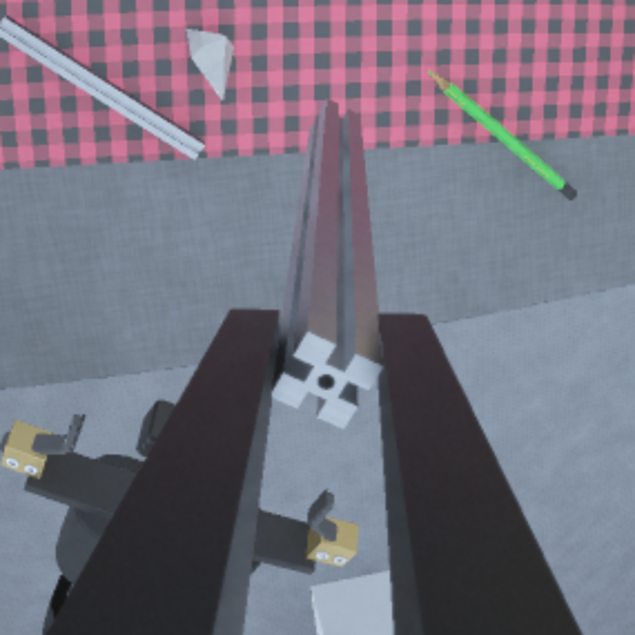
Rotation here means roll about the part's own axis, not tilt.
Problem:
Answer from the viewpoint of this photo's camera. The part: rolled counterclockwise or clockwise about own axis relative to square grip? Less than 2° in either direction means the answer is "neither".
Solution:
clockwise

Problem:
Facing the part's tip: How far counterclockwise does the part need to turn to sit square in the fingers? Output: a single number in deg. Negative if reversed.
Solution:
-26

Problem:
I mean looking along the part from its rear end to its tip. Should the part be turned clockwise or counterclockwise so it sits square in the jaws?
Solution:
counterclockwise

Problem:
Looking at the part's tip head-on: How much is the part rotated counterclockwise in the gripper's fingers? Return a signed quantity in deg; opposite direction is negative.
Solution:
26
